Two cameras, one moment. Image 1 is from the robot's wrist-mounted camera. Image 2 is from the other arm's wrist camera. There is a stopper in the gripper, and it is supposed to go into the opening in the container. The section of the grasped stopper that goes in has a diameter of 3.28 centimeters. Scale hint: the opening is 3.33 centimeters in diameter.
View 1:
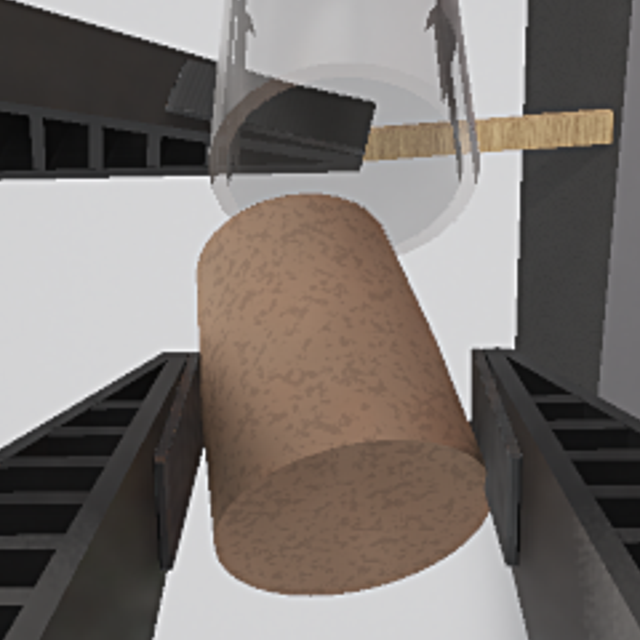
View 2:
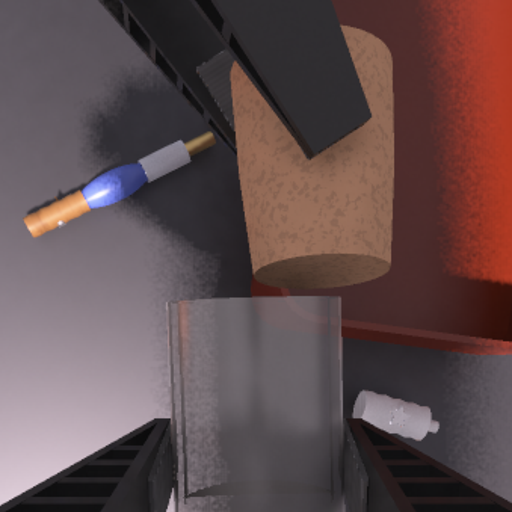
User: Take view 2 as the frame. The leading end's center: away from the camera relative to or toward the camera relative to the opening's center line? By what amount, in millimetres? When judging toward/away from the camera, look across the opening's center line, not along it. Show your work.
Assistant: View 2: leading end at [321, 272], opening at [253, 300]
View 1: leading end at [293, 265], opening at [344, 172]
Let g be the gap along the axis, d the offset away from view 2's camera, and s the offset to the right in view 2
s ≈ 14.6 mm
In view 2 it looks 5.3 mm out along the axis: 1.0 g - 0.03 d = 5.3
In view 1 it looks -7.7 mm across the axis (right is positive): 0.98 d - 0.2 s = -7.7
Solving: g = 5.2 mm, d = -4.9 mm
Final answer: 4.9 mm toward
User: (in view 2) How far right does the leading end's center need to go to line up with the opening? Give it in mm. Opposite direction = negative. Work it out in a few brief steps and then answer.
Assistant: Leading end at [321, 272], opening at [253, 300]
Gap along the axis ≈ 5.1 mm
Pushed straight in, it lands at [322, 297]
Its miss has a component of 68.3 px right
Scale that way ≈ 4.66 px/mm
Offset = 68.3 / 4.66 = 14.7 mm
Final answer: -14.7
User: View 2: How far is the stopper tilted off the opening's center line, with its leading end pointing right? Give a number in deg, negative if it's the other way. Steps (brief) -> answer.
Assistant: Leading end at [321, 272]
20 mm back along its center line: [316, 181]
If it were straight, that would be at [319, 175]
The difference has a component of 2.4 px left
At about 4.77 px/mm, that's 2.4 / 4.77 = 0.5 mm
Its back end leans asin(0.5 / 20) = 1° that way, so its leading end points right
Final answer: 1
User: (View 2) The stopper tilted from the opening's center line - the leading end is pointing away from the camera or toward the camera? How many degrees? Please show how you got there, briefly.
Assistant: Leading end at [321, 272]
20 mm back along its center line: [316, 181]
If it were straight, that would be at [319, 175]
The difference has a component of 3.7 px away from the camera
At about 1.02 px/mm, that's 3.7 / 1.02 = 3.6 mm
Its back end leans asin(3.6 / 20) = 10° that way, so its leading end points toward the camera
Final answer: 10° toward
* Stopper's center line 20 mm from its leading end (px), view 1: [319, 371]
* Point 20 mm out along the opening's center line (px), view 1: [346, 276]
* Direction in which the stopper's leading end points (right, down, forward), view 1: [-0.19, -0.73, 0.65]
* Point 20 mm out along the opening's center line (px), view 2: [251, 207]
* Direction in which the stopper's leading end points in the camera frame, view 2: [0.04, 0.99, -0.10]
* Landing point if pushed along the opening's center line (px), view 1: [294, 240]
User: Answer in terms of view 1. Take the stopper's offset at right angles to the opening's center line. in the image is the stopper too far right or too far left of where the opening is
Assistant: too far left
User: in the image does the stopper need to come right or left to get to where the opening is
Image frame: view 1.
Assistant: right
